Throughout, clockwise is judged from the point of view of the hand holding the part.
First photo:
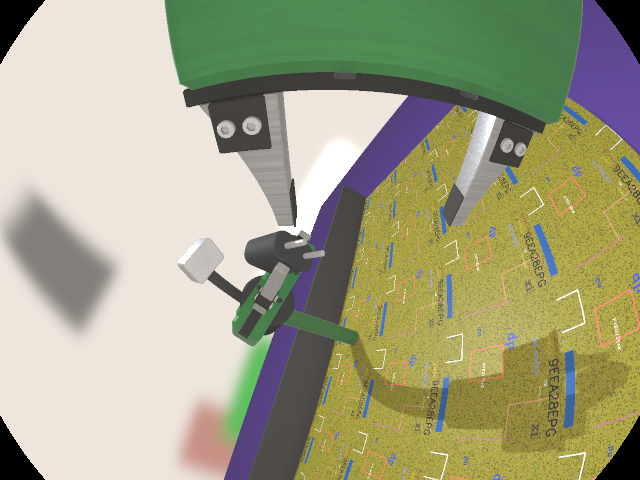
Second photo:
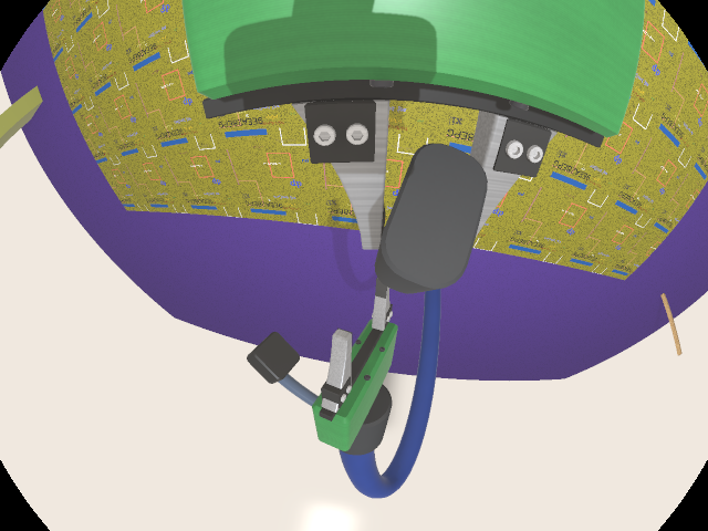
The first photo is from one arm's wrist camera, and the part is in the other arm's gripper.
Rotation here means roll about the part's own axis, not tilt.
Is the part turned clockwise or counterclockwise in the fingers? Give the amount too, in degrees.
clockwise, 23.0°
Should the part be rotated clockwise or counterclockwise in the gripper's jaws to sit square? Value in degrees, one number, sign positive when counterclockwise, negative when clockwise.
+23.0
